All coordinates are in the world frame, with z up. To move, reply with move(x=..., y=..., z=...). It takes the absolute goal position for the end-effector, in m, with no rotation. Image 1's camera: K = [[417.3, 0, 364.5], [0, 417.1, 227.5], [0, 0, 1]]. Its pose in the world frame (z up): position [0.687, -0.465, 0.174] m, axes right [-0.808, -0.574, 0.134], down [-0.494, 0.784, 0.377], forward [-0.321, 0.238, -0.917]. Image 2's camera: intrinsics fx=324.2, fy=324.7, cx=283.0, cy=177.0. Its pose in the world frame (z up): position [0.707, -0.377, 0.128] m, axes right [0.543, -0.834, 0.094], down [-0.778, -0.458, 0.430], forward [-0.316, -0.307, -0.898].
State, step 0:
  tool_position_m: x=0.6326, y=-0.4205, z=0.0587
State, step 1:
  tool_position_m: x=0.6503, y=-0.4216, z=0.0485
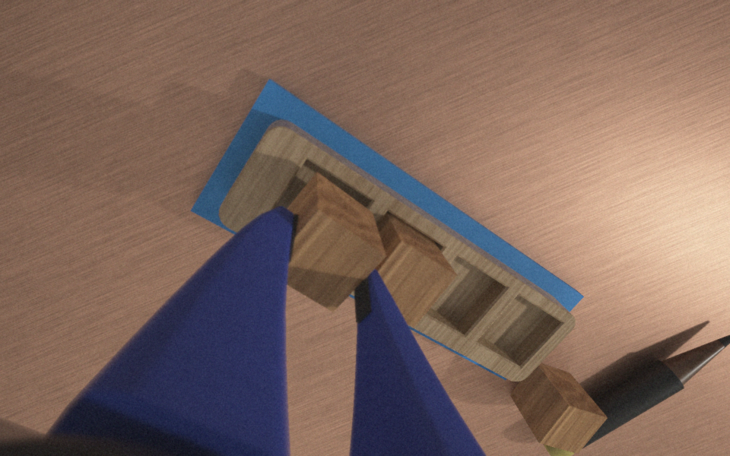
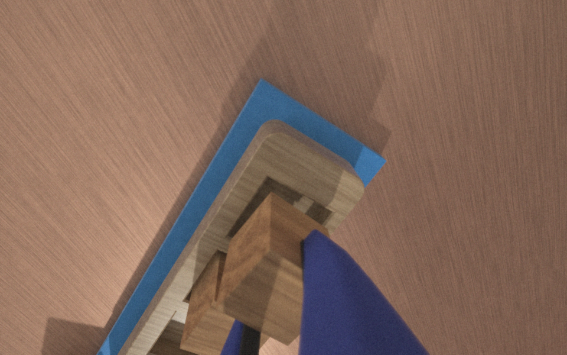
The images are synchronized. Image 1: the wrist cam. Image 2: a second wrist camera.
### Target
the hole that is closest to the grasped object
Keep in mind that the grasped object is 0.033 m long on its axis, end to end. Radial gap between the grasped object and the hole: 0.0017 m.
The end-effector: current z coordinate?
0.0485 m
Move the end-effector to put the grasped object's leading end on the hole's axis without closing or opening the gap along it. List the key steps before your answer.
Now at x=0.6503, y=-0.4216, z=0.0485
Move by x=0.0020, y=0.0001, z=0.0000
x: 0.6503 + 0.0020 = 0.6523
y: -0.4216 + 0.0001 = -0.4215
z: 0.0485 + 0.0000 = 0.0485
So: move(x=0.6523, y=-0.4215, z=0.0485)
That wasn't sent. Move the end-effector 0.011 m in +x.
move(x=0.6613, y=-0.4216, z=0.0485)
